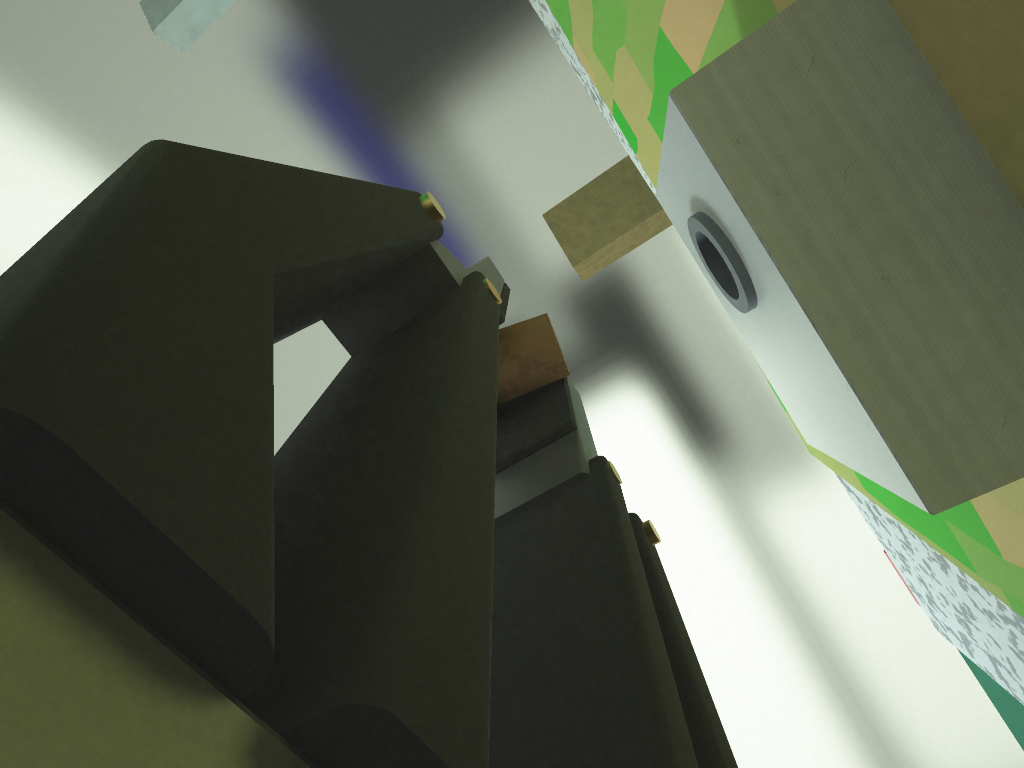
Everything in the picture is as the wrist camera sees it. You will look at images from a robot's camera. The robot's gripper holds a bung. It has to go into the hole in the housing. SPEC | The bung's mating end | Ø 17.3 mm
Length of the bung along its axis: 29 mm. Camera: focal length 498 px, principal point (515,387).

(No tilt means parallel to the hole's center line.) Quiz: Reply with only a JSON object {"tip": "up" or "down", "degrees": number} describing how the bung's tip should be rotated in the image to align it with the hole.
{"tip": "up", "degrees": 11}
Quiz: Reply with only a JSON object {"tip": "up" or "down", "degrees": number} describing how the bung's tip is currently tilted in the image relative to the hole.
{"tip": "down", "degrees": 11}
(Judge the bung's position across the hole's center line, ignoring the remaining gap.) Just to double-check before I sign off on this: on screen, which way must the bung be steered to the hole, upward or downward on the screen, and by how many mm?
Downward, 4 mm
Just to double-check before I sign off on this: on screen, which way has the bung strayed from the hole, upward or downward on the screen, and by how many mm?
Upward, 4 mm
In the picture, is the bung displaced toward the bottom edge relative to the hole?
No
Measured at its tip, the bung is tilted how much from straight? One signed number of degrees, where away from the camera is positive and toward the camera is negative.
+6°
